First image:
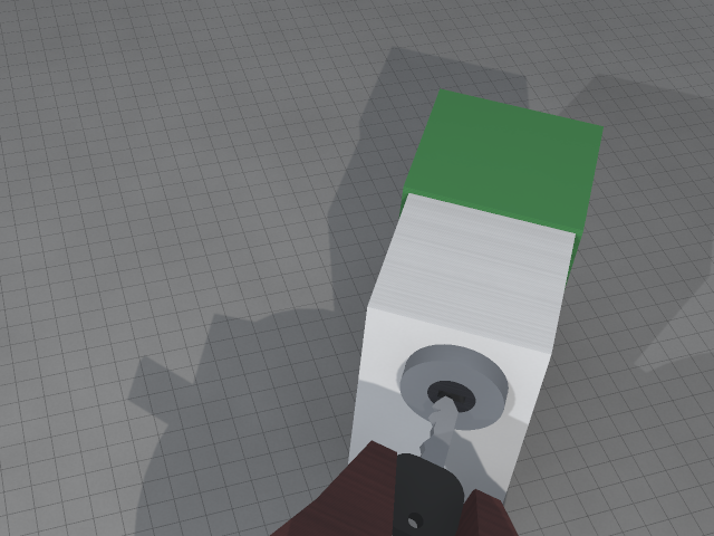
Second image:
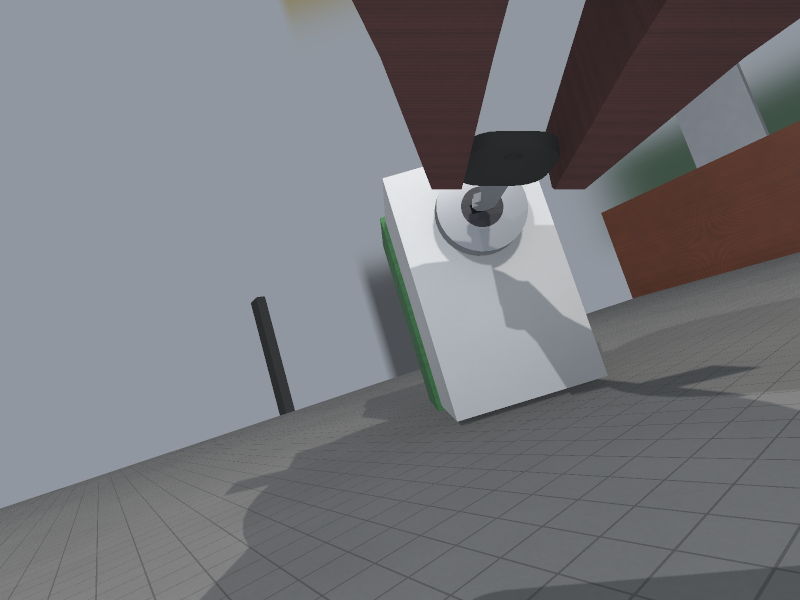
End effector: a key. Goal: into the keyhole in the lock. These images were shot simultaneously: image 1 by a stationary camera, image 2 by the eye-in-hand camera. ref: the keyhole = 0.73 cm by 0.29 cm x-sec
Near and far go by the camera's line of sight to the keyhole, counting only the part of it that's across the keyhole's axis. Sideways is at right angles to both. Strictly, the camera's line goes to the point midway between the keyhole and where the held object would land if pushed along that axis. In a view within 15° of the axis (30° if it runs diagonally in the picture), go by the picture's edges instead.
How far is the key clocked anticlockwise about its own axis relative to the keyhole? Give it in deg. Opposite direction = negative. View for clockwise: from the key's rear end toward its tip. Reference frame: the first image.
-17
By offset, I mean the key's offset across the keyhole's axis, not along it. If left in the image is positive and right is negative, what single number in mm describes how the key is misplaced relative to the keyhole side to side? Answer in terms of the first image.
+1.0 mm
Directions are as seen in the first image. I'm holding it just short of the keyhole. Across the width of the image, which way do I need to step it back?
To the right.
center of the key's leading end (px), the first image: (446, 400)
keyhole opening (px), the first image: (451, 396)
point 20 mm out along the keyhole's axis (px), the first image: (434, 458)
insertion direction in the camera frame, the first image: [0.27, -0.69, 0.67]
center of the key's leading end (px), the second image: (480, 206)
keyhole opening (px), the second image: (482, 206)
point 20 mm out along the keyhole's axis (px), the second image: (496, 181)
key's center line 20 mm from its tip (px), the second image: (494, 180)
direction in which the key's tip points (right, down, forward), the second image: [0.01, 0.13, 0.99]
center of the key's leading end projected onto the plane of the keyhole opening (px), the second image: (479, 208)
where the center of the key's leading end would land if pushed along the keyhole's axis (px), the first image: (447, 396)
